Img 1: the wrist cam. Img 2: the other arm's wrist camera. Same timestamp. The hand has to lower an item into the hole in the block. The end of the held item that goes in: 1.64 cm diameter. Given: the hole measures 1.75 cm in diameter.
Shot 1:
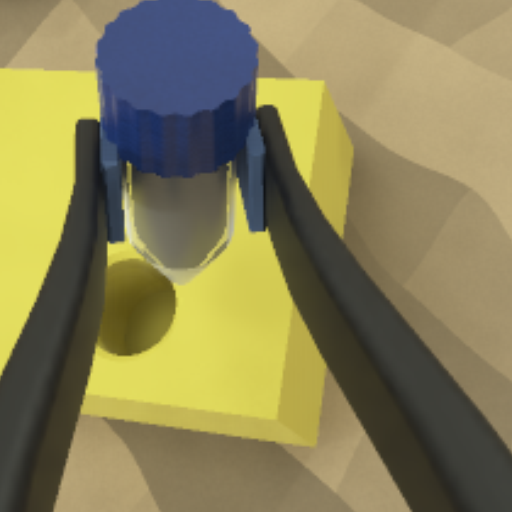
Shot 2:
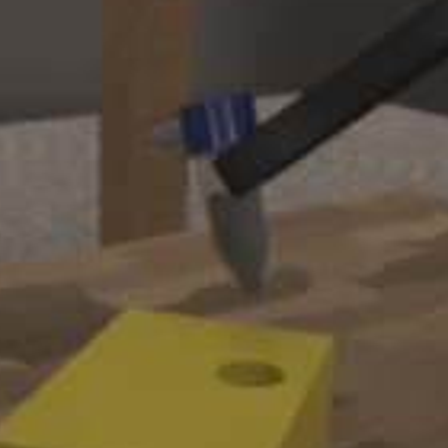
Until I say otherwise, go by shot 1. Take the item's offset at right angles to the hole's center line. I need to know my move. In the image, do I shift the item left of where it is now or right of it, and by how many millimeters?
Left of it, 14.1 mm
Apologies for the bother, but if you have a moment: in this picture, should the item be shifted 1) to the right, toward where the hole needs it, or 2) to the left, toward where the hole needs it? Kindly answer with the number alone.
2
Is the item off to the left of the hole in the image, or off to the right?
It's off to the right.
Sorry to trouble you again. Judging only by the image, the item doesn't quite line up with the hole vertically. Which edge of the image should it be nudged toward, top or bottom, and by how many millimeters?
Bottom, 0.7 mm
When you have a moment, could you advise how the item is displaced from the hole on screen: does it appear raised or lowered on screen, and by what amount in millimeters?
Raised, 0.7 mm
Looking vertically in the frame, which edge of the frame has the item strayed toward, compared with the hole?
The top edge
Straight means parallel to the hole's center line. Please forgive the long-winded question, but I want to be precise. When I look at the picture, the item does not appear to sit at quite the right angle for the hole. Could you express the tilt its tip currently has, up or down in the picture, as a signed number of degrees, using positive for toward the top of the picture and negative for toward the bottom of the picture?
-15°
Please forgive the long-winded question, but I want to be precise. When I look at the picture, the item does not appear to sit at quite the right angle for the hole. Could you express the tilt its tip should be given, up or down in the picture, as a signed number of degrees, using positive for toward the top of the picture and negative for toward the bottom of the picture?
+15°
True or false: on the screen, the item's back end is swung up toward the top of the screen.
True
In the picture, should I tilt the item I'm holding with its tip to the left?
No
